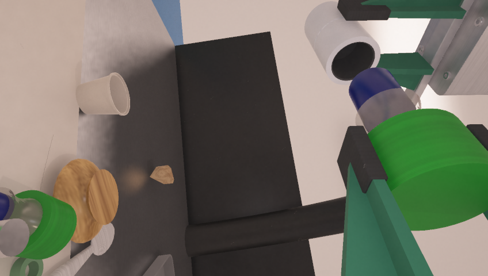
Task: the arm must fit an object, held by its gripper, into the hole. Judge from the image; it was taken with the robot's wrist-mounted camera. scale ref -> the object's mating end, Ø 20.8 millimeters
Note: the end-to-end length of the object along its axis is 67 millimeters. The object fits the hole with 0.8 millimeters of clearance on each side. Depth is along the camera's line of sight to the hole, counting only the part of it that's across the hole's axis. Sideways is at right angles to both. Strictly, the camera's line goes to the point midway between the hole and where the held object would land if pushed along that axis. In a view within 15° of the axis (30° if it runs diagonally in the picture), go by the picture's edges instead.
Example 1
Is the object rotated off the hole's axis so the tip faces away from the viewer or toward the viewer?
away
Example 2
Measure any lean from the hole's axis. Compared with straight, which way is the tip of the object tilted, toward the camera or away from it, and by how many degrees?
Away from the camera, 4.3°
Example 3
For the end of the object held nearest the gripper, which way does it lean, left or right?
left
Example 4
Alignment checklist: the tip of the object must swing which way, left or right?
left
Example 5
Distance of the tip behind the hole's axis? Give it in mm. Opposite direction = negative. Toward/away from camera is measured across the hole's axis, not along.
-1.1
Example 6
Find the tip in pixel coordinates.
(369, 85)
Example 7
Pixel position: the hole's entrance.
(352, 62)
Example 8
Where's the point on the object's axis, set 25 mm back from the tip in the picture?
(389, 117)
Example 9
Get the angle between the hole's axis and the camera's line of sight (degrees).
38.8
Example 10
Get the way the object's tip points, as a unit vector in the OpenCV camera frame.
[0.00, -0.69, 0.73]
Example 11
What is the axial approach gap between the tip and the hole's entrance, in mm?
23.8
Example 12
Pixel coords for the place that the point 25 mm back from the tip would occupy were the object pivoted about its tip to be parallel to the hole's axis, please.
(393, 118)
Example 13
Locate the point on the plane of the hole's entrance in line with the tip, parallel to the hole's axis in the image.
(352, 60)
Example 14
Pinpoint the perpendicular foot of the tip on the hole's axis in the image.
(370, 86)
